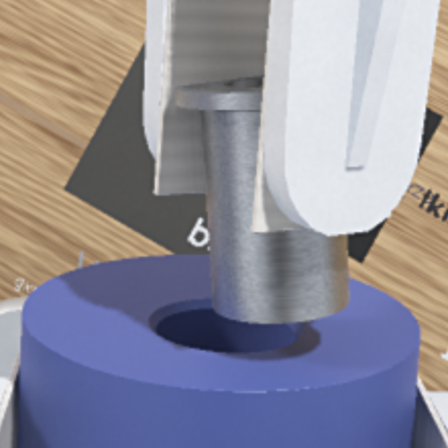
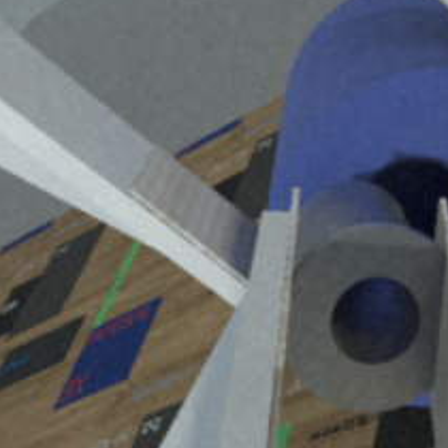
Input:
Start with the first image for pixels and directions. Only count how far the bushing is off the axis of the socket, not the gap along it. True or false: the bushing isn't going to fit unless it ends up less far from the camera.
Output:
False
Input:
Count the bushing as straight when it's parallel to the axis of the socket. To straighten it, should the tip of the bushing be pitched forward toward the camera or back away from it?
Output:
The tip should be pitched back away from the camera.
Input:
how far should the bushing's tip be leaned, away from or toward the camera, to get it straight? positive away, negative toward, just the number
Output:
+2°
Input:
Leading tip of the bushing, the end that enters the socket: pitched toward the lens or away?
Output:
Toward the lens
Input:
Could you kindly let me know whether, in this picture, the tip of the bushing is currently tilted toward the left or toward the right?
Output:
The tip is tilted toward the right.
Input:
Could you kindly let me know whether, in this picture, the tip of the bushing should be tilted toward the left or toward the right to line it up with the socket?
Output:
The tip should be tilted toward the left.
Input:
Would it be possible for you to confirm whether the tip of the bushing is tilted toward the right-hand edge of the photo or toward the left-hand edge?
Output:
It is tilted toward the right-hand edge.
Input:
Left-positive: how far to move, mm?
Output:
7.0 mm
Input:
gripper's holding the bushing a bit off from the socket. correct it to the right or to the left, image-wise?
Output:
to the left
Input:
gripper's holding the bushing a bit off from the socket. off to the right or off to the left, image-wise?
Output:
to the right
